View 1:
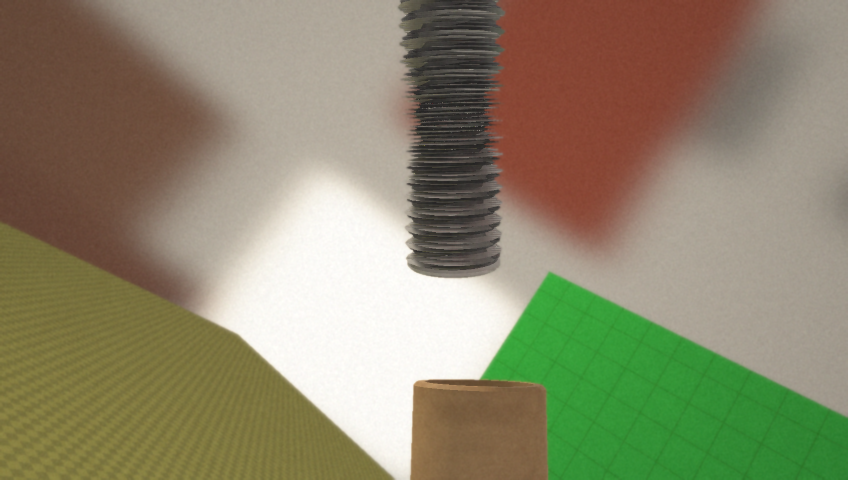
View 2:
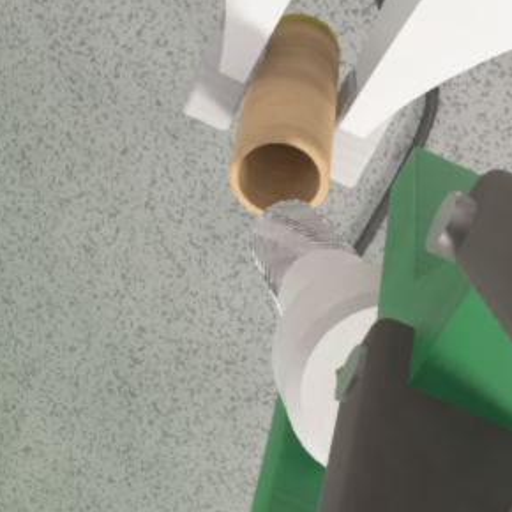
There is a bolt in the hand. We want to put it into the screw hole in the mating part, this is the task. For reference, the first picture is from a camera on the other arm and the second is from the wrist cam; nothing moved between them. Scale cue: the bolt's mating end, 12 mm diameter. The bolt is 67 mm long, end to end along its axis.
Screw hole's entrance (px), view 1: [478, 382]
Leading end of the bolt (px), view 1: [453, 265]
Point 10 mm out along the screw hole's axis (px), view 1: [479, 297]
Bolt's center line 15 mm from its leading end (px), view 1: [452, 141]
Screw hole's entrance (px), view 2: [278, 179]
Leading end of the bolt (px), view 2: [290, 239]
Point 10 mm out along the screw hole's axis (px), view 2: [273, 215]
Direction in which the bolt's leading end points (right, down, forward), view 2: [-0.17, -0.22, 0.96]
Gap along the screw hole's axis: 14 mm
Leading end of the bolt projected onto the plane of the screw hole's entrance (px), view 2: [297, 188]
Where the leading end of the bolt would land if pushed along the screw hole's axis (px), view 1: [451, 381]
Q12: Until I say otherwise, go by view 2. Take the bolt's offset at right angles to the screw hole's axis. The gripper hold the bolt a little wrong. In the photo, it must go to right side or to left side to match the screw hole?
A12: Left side
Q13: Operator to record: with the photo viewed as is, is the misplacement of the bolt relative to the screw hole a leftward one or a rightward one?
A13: Rightward
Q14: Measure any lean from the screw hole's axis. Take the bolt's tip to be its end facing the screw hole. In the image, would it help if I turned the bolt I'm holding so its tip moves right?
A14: Yes
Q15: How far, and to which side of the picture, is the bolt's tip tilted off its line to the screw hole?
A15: 9° to the left
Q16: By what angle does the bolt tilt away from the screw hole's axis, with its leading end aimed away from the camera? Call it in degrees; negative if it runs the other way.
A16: 24
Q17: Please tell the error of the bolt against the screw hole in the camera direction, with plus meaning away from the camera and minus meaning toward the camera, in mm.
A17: +1 mm
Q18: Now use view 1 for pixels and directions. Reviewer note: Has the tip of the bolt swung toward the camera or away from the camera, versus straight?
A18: The tip has swung 25° away from the camera.
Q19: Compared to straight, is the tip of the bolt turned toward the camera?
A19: No
